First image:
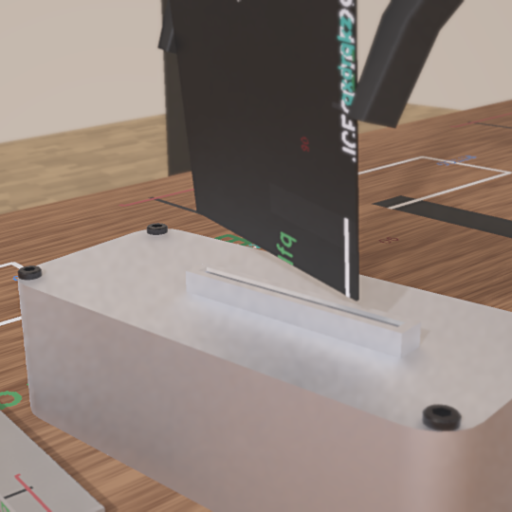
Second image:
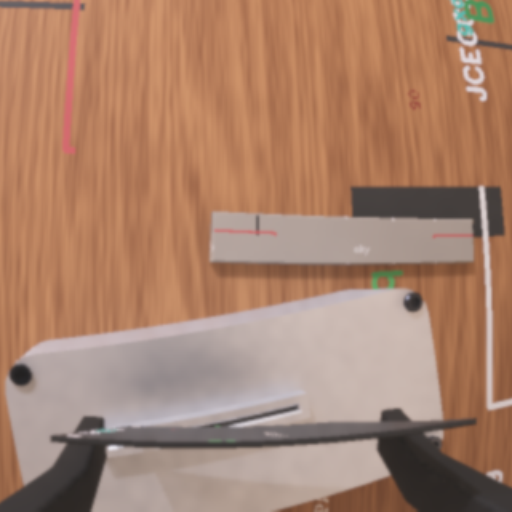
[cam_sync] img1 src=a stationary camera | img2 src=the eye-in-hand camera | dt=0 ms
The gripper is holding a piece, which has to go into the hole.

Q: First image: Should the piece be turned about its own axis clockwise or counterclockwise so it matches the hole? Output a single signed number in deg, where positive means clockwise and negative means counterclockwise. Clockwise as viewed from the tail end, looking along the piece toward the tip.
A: -10
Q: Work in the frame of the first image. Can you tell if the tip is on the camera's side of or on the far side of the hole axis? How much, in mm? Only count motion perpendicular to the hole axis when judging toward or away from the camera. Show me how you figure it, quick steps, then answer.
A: The first image: tip at (270, 252), hole at (292, 294)
The second image: tip at (232, 428), hole at (207, 428)
Let g be the gap along the axis, d the offset away from the first image's camera, and s the offset to the right in the first image
s ≈ -5.1 mm
In the first image it looks 9.6 mm out along the axis: 0.93 g + 0.37 d = 9.6
In the second image it looks 3.9 mm out along the axis: 0.3 g + 0.93 d + 0.2 s = 3.9
Solving: g = 9.4 mm, d = 2.2 mm
=> Far side, 2.2 mm
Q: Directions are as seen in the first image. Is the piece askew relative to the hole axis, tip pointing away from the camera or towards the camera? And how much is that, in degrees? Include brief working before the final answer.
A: If it were straight, the piece would be seen about 71° from end-on
It's seen about 56° from end-on
Its tail end leans 71 - 56 = 15° towards the camera, so its tip points away from the camera
=> Away, 15 deg
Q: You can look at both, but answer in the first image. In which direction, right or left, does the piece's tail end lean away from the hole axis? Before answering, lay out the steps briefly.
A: Tip at (270, 252)
50 mm back along its center line: (254, 48)
If it were straight, that would be at (269, 32)
The difference has a component of 13.7 px left
At about 4.86 px/mm, that's 13.7 / 4.86 = 2.8 mm
Its tail end leans asin(2.8 / 50) = 3° that way, so its tip points right
=> Left
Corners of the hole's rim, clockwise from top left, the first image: (204, 270), (208, 268), (397, 321), (393, 324)
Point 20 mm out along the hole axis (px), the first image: (293, 211)
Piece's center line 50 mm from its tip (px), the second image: (248, 434)
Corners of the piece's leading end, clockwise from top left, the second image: (135, 425), (327, 422), (327, 425), (135, 428)
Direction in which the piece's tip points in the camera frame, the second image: [0.00, 0.48, 0.88]
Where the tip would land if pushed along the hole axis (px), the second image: (225, 420)
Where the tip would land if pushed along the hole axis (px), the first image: (270, 290)
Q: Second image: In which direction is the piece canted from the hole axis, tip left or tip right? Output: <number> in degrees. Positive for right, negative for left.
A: 9
